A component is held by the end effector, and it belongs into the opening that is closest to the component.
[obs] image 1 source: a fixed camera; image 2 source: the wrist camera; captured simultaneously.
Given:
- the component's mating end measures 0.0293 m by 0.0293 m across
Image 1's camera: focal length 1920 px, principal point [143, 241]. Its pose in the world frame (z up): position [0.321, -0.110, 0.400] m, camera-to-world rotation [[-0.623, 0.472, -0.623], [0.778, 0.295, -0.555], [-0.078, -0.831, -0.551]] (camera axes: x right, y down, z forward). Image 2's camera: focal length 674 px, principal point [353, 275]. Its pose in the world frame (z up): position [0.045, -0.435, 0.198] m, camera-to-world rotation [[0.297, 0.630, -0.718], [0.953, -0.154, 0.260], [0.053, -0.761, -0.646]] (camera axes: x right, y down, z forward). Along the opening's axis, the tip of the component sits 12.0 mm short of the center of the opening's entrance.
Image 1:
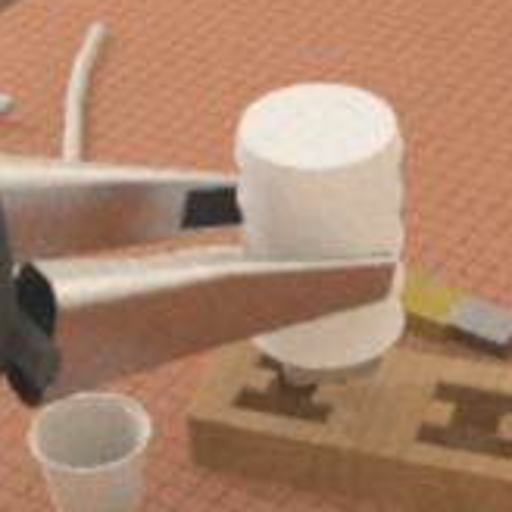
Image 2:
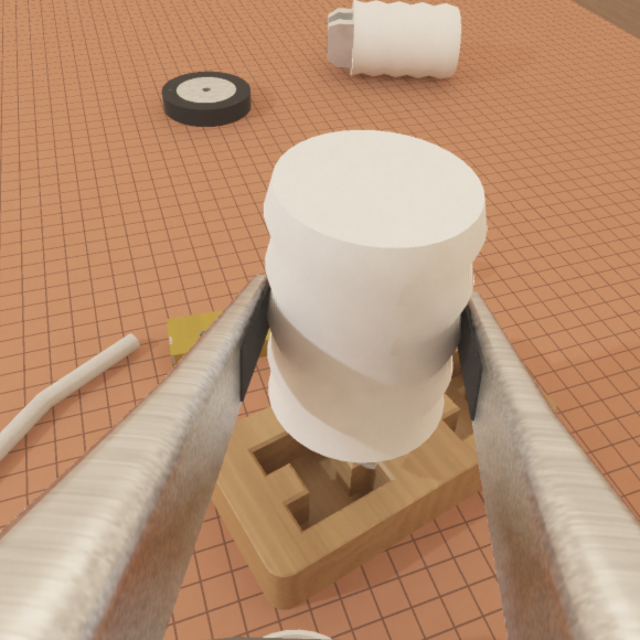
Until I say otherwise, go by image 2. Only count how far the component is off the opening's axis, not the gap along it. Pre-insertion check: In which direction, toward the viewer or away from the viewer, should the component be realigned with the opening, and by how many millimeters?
Toward the viewer, 6.9 mm
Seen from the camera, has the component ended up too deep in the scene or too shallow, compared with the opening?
Too deep
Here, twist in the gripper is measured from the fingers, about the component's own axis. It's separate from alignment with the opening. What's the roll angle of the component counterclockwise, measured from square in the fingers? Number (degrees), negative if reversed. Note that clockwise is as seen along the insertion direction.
-26
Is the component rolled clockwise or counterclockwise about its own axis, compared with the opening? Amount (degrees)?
Counterclockwise, 26°
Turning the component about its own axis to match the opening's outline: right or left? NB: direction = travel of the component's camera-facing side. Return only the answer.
Left
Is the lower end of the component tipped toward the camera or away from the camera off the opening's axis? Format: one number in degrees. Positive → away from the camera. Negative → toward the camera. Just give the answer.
+1
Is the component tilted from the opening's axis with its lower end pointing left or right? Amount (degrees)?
Left, 1°
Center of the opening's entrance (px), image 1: [293, 384]
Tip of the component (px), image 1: [326, 359]
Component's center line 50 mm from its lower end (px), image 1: [321, 228]
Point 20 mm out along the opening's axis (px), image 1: [291, 334]
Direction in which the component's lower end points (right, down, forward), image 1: [0.09, 0.82, 0.57]
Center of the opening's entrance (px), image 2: [320, 464]
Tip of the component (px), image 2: [352, 423]
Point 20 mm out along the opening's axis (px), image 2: [322, 423]
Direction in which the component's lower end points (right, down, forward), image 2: [-0.06, 0.75, 0.66]
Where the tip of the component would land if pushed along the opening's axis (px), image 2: [350, 447]
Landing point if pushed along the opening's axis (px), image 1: [327, 389]
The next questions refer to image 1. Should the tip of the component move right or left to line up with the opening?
Left
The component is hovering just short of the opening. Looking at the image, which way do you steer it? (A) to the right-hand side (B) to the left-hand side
B
